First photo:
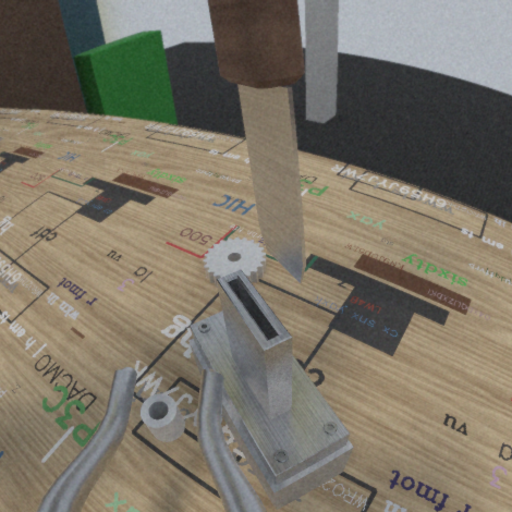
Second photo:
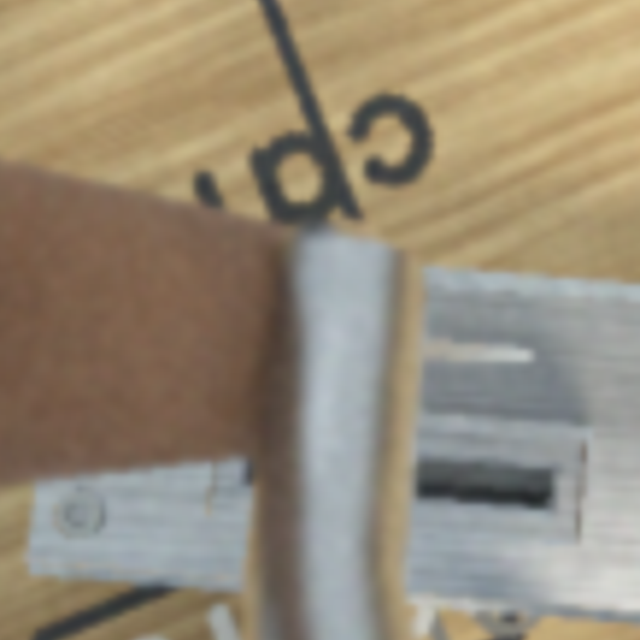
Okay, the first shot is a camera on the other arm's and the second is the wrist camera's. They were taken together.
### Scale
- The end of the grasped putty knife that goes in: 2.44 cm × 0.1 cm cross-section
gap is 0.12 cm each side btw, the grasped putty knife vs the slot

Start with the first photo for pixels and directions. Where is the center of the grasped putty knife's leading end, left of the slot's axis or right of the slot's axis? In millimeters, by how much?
10 mm right
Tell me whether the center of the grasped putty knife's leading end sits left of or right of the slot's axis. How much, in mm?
10 mm right
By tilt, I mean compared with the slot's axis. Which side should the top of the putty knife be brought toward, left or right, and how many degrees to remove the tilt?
Right, 4°
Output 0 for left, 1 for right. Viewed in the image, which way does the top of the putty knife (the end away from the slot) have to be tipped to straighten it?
1
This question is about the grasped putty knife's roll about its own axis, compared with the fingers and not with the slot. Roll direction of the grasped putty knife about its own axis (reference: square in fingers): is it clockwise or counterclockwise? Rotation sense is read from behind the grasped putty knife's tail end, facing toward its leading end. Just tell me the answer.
clockwise
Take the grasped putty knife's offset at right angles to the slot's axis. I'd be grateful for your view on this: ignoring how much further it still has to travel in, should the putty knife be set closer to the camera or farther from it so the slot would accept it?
closer
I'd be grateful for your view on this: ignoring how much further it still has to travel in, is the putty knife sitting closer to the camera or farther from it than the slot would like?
farther
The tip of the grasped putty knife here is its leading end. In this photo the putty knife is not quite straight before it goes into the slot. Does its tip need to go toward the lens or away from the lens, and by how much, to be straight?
Away from the lens, 6°
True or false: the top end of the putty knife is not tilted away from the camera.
False
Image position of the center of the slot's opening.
(251, 305)
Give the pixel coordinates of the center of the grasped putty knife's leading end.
(283, 265)
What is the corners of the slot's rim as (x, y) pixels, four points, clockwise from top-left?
(227, 280), (237, 276), (278, 333), (268, 338)
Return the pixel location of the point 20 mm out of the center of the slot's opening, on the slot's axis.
(245, 255)
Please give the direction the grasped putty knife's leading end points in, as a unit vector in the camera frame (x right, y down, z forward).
[0.12, 0.71, 0.69]
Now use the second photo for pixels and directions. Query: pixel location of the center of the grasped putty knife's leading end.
(402, 343)
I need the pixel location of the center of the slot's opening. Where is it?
(397, 477)
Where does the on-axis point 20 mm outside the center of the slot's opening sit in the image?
(374, 487)
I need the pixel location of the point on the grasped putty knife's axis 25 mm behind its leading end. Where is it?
(330, 339)
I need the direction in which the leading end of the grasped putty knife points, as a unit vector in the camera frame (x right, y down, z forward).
[0.11, 0.20, 0.97]
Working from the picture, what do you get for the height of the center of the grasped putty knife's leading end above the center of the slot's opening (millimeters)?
11
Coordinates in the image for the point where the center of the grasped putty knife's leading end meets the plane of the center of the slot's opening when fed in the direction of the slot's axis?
(413, 345)
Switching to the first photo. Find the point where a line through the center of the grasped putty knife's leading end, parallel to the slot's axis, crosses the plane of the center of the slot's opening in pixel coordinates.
(284, 291)
